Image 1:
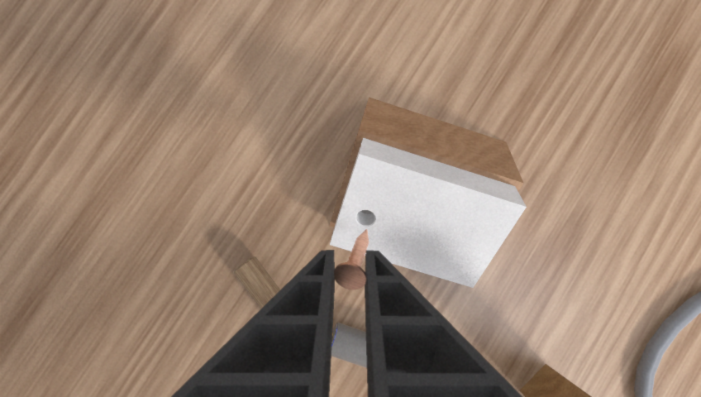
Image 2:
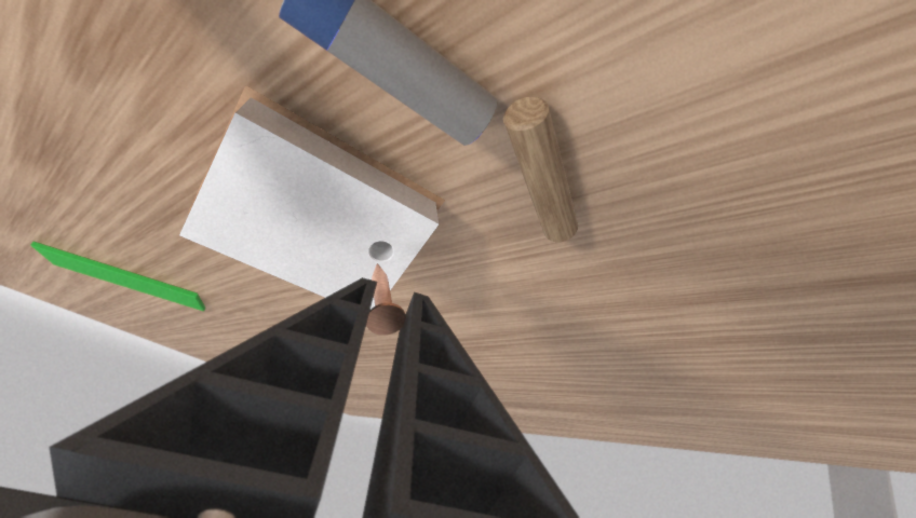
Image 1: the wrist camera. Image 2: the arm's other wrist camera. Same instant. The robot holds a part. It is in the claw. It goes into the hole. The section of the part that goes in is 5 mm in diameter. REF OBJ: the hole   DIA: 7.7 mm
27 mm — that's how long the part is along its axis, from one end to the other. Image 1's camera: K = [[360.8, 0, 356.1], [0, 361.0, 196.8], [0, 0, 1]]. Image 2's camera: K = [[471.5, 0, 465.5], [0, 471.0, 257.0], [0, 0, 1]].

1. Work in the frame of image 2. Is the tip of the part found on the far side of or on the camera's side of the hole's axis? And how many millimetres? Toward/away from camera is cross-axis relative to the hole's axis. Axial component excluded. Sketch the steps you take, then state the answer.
Image 2: leading end at [377, 264], hole at [381, 251]
Image 1: leading end at [366, 229], hole at [365, 218]
Let g be the gap along the axis, d the offset away from image 2's camera, and s the offset to the right in image 2
s ≈ -1.0 mm
In image 2 it looks 4.1 mm out along the axis: 0.54 g + 0.84 d + 0.01 s = 4.1
In image 1 it looks 4.3 mm out along the axis: 0.57 g - 0.79 d + 0.24 s = 4.3
Solving: g = 7.8 mm, d = -0.1 mm
Answer: camera's side, 0.1 mm
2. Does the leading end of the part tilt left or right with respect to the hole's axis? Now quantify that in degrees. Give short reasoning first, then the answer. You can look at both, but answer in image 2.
Leading end at [377, 264]
20 mm back along its center line: [383, 304]
If it were straight, that would be at [374, 303]
The difference has a component of 8.9 px right
At about 3.59 px/mm, that's 8.9 / 3.59 = 2.5 mm
Its tail end leans asin(2.5 / 20) = 7° that way, so its leading end points left
Answer: left, 7 deg
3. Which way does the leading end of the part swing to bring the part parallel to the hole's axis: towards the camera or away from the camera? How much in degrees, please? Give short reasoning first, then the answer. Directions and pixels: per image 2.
If it were straight, the part would be seen about 34° from end-on
It's seen about 36° from end-on
Its tail end leans 36 - 34 = 2° away from the camera, so its leading end points towards the camera
Answer: away, 2 deg
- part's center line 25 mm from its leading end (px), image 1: [350, 274]
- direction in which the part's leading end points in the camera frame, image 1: [0.23, -0.50, 0.83]
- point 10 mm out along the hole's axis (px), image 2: [380, 268]
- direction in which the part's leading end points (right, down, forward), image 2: [-0.24, -0.56, 0.79]
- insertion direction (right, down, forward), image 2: [-0.12, -0.55, 0.83]
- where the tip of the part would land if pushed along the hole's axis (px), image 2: [378, 251]
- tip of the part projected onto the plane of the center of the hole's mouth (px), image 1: [368, 218]
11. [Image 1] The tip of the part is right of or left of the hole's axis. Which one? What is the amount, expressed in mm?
right, 1.0 mm
